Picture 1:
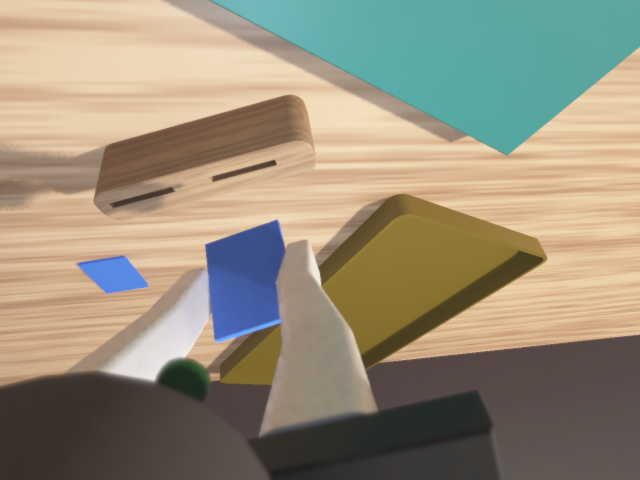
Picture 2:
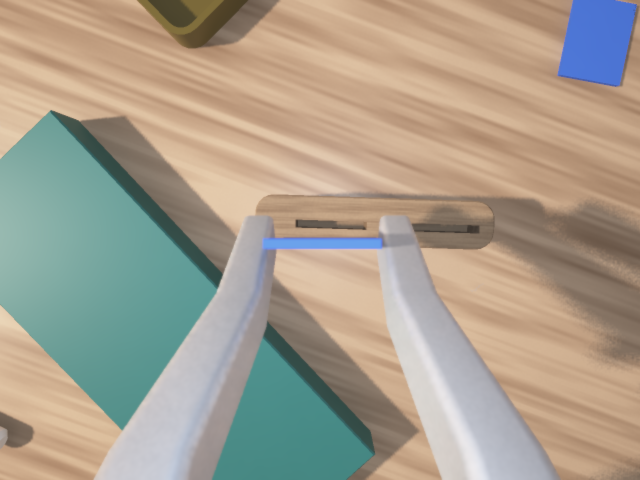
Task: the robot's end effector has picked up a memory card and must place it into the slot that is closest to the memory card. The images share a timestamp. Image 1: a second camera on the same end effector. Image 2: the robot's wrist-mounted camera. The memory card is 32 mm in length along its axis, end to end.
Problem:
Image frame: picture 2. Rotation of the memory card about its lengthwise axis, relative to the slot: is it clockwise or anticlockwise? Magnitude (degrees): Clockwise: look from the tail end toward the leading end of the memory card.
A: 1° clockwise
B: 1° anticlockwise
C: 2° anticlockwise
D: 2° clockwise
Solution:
C

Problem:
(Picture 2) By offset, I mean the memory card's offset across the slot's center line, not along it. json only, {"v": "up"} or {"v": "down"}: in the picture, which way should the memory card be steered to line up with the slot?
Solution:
{"v": "up"}

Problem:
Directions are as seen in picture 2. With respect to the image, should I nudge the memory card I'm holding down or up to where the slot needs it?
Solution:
up

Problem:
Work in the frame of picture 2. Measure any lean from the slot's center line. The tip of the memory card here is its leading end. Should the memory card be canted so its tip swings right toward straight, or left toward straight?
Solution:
Left

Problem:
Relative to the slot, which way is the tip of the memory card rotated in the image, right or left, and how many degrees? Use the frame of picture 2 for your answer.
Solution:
Right, 5 degrees

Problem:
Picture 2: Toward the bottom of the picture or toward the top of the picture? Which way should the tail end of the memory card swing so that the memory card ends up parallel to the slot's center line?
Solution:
down

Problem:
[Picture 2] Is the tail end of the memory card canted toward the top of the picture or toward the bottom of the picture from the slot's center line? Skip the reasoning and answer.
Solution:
up
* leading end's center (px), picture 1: [242, 233]
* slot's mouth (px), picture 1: [243, 171]
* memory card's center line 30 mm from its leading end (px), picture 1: [256, 321]
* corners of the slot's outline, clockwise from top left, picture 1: [209, 177], [274, 159], [277, 164], [212, 182]
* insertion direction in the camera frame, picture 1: [-0.14, -0.80, 0.58]
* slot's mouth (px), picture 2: [331, 224]
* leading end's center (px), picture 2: [332, 241]
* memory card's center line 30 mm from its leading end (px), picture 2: [322, 243]
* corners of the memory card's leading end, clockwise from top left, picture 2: [289, 237], [375, 237], [375, 245], [289, 245]
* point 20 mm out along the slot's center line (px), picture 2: [332, 226]
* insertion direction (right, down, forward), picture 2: [0.00, -0.05, 1.00]
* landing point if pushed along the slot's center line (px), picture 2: [330, 235]
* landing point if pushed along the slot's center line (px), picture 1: [239, 163]

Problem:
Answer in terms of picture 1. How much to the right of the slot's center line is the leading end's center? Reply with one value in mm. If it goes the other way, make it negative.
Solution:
-1.2

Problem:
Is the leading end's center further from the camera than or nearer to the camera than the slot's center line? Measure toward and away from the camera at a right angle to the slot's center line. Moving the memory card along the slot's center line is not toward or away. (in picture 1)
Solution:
nearer

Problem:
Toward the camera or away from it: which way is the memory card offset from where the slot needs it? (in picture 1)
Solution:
Toward
